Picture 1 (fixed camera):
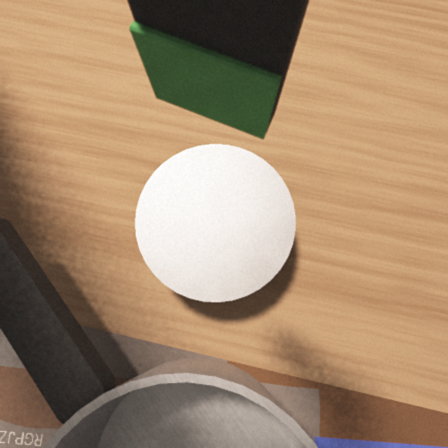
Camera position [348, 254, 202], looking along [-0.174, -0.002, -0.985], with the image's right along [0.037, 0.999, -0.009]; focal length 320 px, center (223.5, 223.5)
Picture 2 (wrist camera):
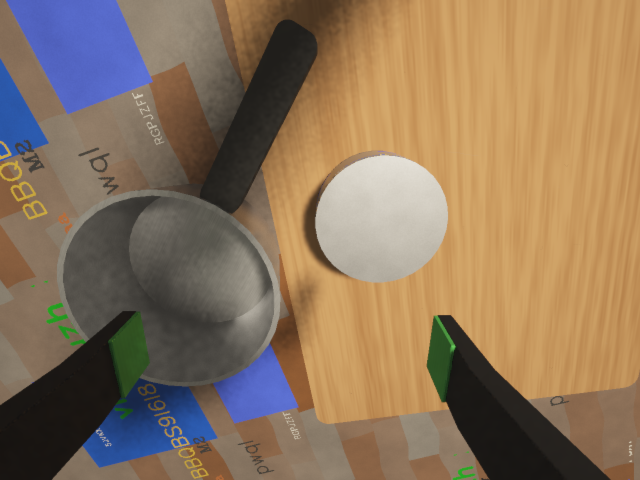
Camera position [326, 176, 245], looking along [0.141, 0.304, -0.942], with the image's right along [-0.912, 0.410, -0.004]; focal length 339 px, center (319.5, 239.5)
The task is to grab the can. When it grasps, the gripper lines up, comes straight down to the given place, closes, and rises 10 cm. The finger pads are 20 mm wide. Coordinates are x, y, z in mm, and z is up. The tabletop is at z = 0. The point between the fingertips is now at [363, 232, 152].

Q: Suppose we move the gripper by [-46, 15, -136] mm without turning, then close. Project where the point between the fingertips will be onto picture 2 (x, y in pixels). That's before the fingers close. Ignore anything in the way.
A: [375, 213]

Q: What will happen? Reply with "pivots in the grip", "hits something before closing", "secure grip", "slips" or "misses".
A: secure grip
